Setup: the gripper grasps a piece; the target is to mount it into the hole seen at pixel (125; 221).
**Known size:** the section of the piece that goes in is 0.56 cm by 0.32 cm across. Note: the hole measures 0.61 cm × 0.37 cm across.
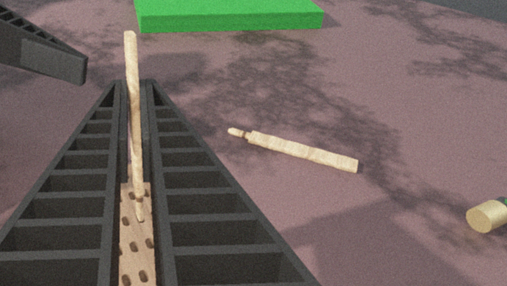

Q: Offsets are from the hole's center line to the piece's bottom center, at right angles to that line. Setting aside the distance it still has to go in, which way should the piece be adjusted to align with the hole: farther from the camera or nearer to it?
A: Farther
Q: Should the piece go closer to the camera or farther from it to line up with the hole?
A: Farther
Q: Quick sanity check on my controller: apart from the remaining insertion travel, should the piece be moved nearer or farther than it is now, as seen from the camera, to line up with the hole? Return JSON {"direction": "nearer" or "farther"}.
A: {"direction": "farther"}
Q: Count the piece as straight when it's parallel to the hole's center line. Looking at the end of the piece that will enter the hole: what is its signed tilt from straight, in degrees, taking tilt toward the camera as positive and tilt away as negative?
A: 12°
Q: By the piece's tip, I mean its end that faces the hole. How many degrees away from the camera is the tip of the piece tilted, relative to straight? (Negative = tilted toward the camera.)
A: -12°
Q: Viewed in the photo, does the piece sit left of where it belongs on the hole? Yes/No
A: No
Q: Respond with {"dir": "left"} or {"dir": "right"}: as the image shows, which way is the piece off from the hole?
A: {"dir": "right"}
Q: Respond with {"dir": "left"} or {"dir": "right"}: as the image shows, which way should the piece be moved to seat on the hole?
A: {"dir": "left"}
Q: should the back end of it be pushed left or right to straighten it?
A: right
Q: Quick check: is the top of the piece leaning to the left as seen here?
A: Yes.
